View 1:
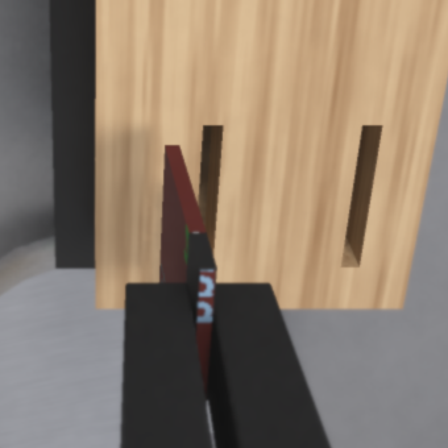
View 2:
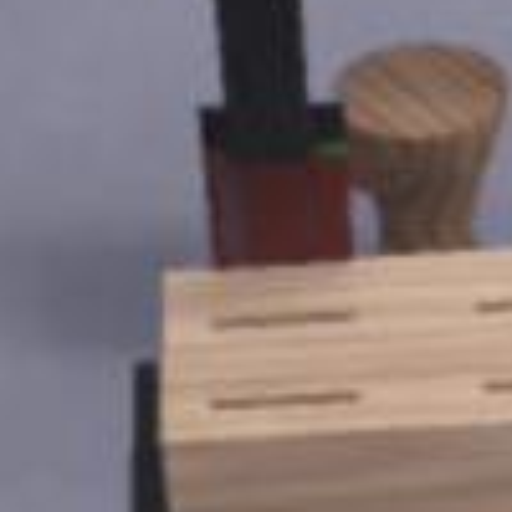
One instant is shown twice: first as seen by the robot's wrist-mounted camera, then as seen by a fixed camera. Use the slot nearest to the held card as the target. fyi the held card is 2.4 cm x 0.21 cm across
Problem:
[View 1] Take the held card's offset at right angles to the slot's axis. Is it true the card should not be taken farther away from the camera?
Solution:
No
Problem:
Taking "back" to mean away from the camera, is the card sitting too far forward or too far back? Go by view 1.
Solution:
too far forward
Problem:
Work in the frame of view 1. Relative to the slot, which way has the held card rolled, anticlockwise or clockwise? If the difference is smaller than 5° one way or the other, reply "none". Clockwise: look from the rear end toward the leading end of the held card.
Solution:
none
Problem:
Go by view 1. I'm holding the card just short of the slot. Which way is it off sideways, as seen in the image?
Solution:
Left.
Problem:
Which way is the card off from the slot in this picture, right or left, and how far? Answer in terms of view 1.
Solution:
Left, 6.3 mm
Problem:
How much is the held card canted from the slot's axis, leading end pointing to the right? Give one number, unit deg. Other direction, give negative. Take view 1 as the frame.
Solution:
-3
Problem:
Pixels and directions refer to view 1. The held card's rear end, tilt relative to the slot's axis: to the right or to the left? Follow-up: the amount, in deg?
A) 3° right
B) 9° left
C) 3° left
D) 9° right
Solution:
A
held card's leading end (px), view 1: [168, 218]
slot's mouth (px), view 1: [208, 199]
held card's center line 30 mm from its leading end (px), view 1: [199, 344]
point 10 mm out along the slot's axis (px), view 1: [215, 232]
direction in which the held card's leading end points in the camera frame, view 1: [-0.06, -0.49, 0.87]
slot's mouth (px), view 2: [283, 320]
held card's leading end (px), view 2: [283, 263]
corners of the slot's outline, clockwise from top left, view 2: [210, 320], [356, 310], [356, 320], [210, 330]
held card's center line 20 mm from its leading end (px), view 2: [275, 164]
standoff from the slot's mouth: 7.0 mm
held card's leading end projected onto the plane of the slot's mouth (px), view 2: [286, 298]
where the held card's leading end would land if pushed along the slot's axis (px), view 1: [165, 195]
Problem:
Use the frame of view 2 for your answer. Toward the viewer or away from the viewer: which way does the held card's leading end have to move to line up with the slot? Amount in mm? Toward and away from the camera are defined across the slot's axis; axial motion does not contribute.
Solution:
toward, 6.5 mm
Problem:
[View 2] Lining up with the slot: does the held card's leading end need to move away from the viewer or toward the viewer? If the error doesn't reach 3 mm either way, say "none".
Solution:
toward
